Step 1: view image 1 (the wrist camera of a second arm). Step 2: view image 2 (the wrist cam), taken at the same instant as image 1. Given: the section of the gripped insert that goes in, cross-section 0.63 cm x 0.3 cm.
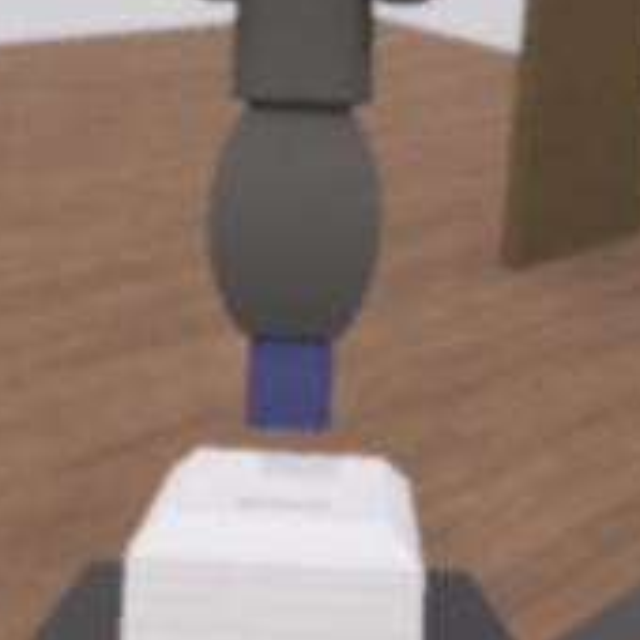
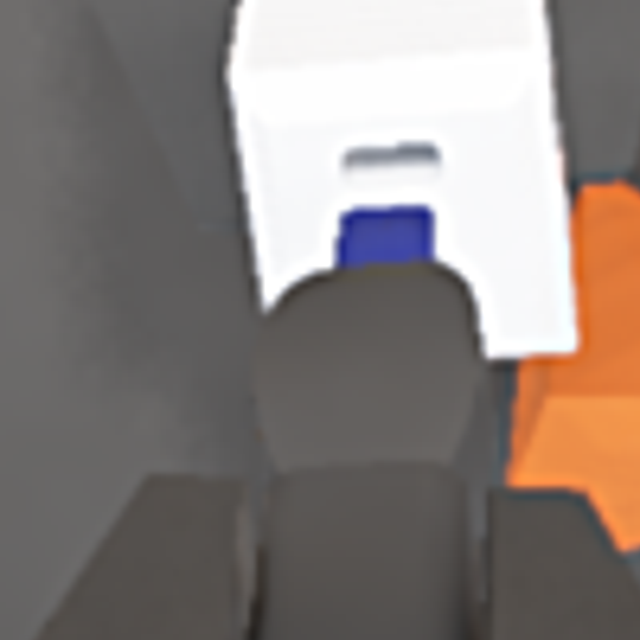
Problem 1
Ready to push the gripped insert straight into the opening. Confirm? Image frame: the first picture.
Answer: Yes. It's lined up and straight, so slide it straight in.
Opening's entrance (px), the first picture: (284, 504)
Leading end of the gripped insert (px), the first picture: (287, 426)
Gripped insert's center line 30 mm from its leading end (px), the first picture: (305, 20)
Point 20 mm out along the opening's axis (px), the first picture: (294, 224)
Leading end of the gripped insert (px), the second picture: (387, 223)
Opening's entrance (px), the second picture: (391, 165)
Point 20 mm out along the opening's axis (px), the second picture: (380, 401)
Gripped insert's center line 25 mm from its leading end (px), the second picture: (369, 557)
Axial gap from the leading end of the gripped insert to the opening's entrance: 5.5 mm
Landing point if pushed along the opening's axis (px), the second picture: (390, 165)
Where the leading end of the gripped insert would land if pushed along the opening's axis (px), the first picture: (284, 504)
